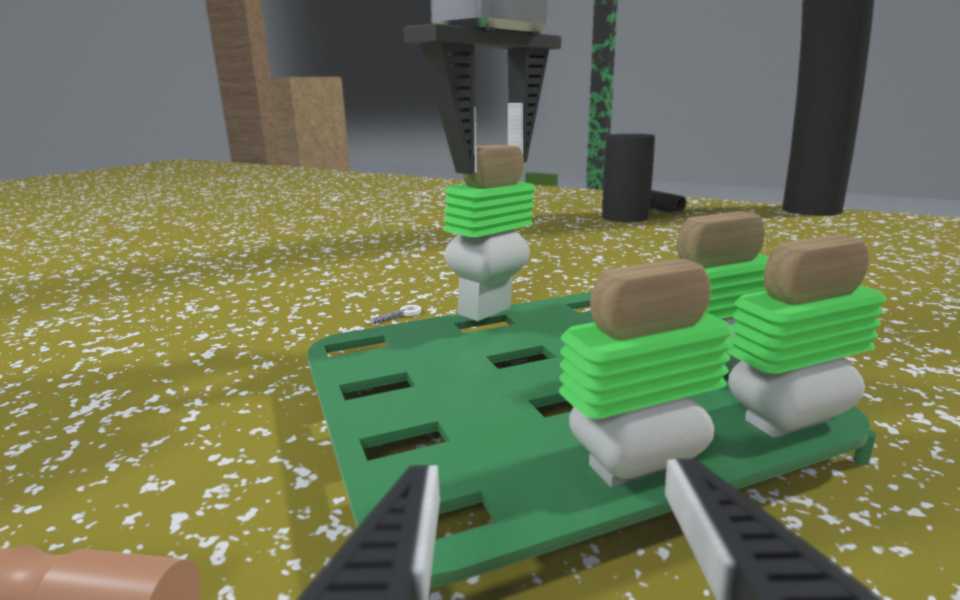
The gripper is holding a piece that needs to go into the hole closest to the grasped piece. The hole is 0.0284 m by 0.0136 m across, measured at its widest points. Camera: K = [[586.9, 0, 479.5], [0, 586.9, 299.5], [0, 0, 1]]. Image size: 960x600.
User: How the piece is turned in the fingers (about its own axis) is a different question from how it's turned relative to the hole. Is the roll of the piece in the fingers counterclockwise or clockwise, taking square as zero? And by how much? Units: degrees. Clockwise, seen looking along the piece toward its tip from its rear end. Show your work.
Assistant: Across its tip, its midline runs from (475, 308) to (493, 314)
Square in the fingers, that would run from (474, 308) to (493, 314)
So it's rolled about 2° clockwise
=> clockwise, 2°

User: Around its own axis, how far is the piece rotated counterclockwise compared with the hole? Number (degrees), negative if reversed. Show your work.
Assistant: Across its tip, its midline runs from (475, 308) to (493, 314)
Matched to the hole, that would run from (479, 307) to (488, 315)
So it's rolled about 30° counterclockwise
=> 30

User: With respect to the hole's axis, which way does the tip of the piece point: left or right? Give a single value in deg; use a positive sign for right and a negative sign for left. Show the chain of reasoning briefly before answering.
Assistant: Tip at (484, 311)
50 mm back along its center line: (490, 211)
If it were straight, that would be at (482, 212)
The difference has a component of 8.3 px right
At about 2.13 px/mm, that's 8.3 / 2.13 = 3.9 mm
Its rear end leans asin(3.9 / 50) = 4° that way, so its tip points left
=> -4

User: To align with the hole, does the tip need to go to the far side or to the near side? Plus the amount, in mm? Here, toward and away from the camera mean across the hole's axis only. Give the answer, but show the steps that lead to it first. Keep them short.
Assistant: Tip at (484, 311), hole at (485, 323)
Gap along the axis ≈ 6.3 mm
Pushed straight in, it lands at (484, 323)
Its miss has a component of 0.2 px to the far side
Scale that way ≈ 0.77 px/mm
Offset = 0.2 / 0.77 = 0.3 mm
=> near side, 0.3 mm

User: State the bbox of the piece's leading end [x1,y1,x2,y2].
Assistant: [458, 302, 508, 321]

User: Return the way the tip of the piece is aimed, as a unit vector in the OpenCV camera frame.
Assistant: [-0.06, 0.94, 0.33]

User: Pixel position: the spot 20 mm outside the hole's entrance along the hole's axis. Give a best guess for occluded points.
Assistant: (484, 285)

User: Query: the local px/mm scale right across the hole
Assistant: 2.0

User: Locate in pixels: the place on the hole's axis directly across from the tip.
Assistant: (484, 311)

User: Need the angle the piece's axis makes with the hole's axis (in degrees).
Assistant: 5°
